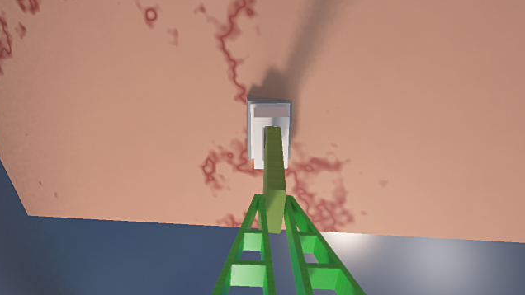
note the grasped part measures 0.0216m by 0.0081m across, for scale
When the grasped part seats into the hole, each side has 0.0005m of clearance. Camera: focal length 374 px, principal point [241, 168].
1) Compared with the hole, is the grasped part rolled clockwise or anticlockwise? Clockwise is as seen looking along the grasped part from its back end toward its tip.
Clockwise
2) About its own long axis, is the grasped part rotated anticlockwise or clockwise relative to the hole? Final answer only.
Clockwise
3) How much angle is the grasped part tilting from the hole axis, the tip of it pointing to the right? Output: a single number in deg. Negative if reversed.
2
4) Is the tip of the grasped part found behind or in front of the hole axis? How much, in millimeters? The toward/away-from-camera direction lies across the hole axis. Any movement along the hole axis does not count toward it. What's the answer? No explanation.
In front, 4.3 mm
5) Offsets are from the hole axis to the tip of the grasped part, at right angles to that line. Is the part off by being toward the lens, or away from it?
Toward the lens, 4.3 mm.
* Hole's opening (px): [271, 143]
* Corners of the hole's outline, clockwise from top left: [263, 126], [279, 126], [278, 160], [263, 160]
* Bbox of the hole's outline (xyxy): [263, 126, 279, 160]
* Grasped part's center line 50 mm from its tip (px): [273, 186]
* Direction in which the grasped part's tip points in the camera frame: [0.06, -0.46, 0.89]
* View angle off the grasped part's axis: 24°
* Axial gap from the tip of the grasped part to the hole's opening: 9.6 mm
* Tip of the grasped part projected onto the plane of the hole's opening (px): [271, 137]
